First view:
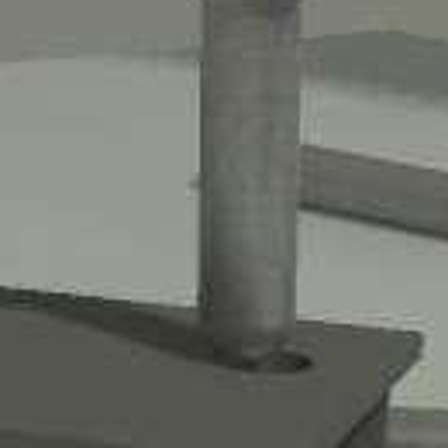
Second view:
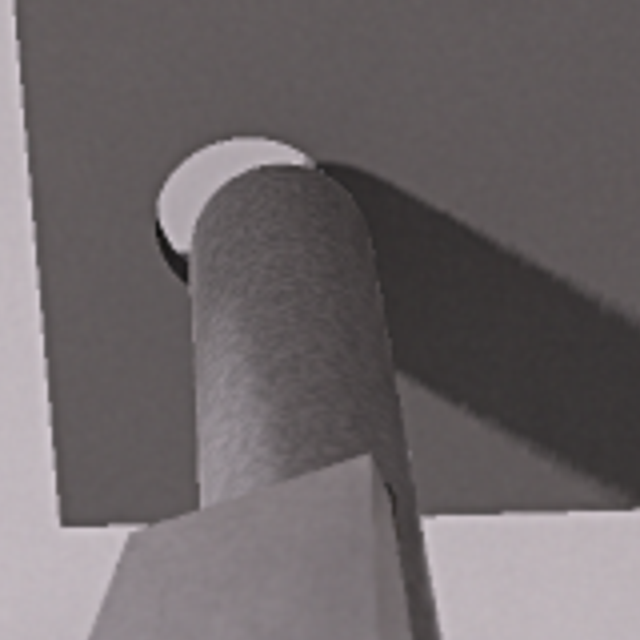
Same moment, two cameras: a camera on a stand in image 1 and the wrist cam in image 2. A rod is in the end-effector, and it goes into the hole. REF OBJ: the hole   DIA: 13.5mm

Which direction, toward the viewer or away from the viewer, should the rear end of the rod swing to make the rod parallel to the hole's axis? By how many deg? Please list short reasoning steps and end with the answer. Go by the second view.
If it were straight, the rod would be seen about 27° from end-on
It's seen about 27° from end-on
Its rear end leans 27 - 27 = 0°
Answer: 0 degrees

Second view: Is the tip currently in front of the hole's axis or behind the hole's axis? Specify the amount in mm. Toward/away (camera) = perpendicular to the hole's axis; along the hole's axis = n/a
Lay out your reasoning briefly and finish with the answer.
The second view: tip at (276, 214), hole at (248, 223)
The first view: tip at (245, 359), hole at (262, 361)
Let g be the gap along the axis, d the offset away from the second view's camera, and s the offset to the right in the second view
s ≈ 2.0 mm
In the second view it looks -0.6 mm out along the axis: 0.46 g + 0.89 d - 0.01 s = -0.6
In the first view it looks 0.1 mm out along the axis: 0.97 g + 0.23 d + 0.06 s = 0.1
Solving: g = 0.2 mm, d = -0.7 mm
Answer: In front, 0.7 mm
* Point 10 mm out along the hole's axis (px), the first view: (266, 286)
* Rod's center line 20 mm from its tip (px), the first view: (248, 208)
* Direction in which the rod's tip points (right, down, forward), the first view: [0.03, 0.97, 0.26]
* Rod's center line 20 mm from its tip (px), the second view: (291, 352)
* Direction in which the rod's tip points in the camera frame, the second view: [-0.01, -0.48, 0.88]
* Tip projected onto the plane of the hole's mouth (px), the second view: (276, 213)
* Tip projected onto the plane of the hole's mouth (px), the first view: (245, 360)
